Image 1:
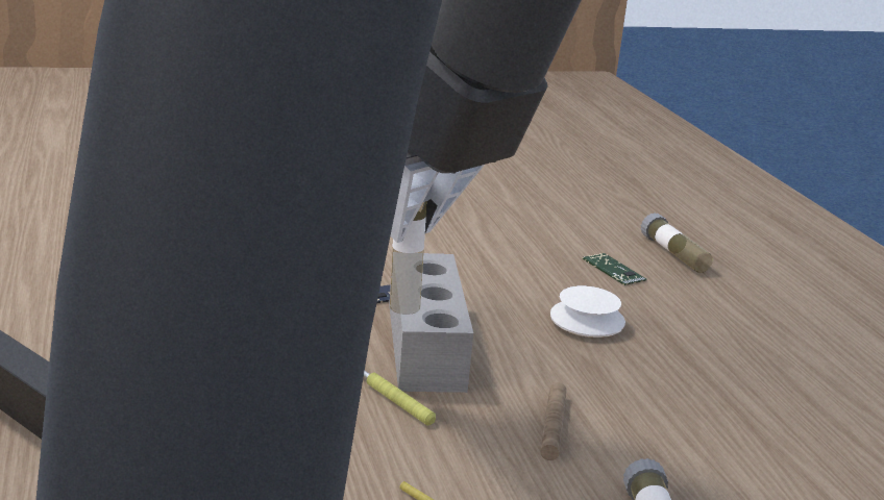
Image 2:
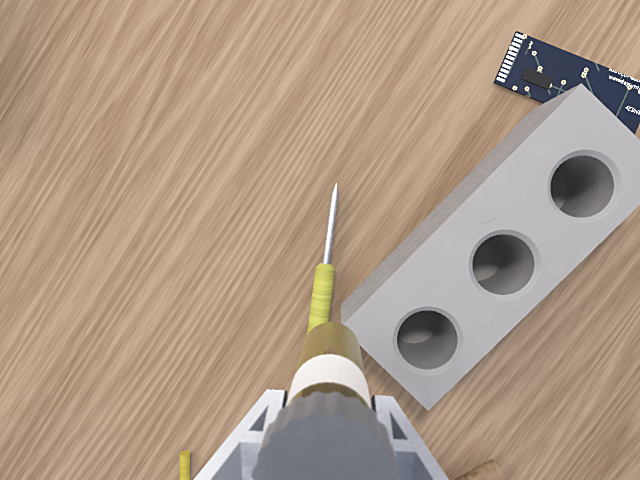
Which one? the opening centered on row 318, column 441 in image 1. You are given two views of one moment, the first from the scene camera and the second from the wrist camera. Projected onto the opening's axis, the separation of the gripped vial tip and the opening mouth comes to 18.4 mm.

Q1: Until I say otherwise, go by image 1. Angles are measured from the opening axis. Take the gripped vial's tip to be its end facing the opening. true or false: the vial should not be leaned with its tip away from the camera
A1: false
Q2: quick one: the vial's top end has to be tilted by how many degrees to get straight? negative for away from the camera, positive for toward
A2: +2°
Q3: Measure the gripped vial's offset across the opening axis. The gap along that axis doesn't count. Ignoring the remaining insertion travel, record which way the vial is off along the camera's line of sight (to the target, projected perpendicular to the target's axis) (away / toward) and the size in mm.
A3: Toward, 25.9 mm
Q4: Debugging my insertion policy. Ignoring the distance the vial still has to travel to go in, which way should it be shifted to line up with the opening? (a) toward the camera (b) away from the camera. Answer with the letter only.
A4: b
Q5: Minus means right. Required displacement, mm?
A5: -23.8 mm
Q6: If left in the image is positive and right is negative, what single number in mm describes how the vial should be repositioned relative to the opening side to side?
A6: -23.8 mm
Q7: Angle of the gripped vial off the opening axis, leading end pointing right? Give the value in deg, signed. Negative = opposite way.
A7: 1
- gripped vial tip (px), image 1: (404,308)
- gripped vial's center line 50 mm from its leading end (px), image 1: (409,233)
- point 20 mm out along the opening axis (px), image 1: (444,291)
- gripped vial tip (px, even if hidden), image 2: (331,349)
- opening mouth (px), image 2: (428,341)
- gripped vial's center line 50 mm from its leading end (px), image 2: (328,406)
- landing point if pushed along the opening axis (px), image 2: (332,335)
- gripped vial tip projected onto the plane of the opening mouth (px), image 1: (403,334)
